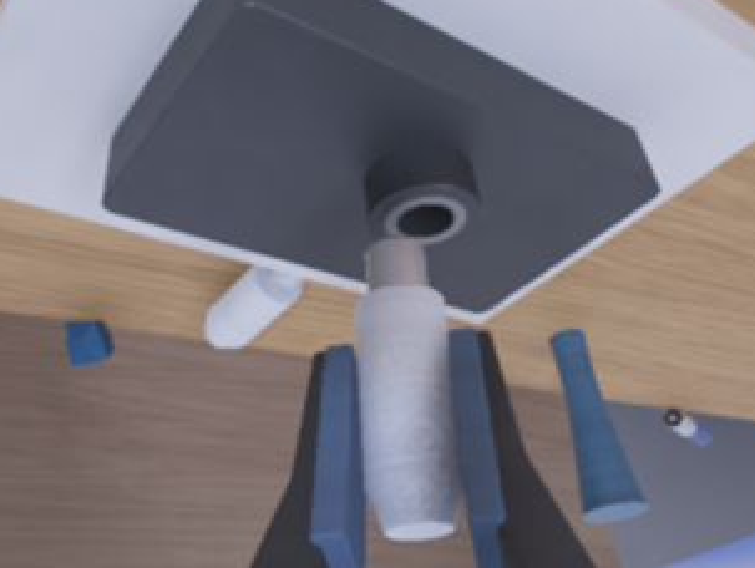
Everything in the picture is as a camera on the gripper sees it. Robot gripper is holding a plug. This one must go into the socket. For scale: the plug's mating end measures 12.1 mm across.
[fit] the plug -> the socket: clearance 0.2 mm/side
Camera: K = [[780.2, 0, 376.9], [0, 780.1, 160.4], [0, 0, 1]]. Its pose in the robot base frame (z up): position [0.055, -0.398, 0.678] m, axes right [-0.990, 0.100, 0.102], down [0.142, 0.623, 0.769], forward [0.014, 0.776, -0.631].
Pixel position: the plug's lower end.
(393, 246)
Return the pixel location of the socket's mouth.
(425, 221)
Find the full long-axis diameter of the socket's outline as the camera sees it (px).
59 px
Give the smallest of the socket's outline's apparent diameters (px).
33 px
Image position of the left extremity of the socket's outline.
(396, 225)
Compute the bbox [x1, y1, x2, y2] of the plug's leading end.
[373, 235, 414, 256]
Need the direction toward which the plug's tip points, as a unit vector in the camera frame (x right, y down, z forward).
[-0.07, -0.79, 0.61]
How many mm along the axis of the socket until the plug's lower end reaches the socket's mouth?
4.3 mm
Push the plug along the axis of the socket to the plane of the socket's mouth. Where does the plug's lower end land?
(391, 229)
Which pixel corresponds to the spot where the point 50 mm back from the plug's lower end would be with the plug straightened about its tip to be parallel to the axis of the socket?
(428, 496)
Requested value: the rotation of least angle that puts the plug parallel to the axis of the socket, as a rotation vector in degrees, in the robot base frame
[1, -2, 0]
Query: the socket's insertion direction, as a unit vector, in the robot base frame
[0.00, 0.00, -1.00]
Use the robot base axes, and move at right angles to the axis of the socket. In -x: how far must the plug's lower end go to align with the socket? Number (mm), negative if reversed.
+7.4
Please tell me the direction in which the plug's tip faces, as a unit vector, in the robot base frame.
[-0.04, -0.02, -1.00]
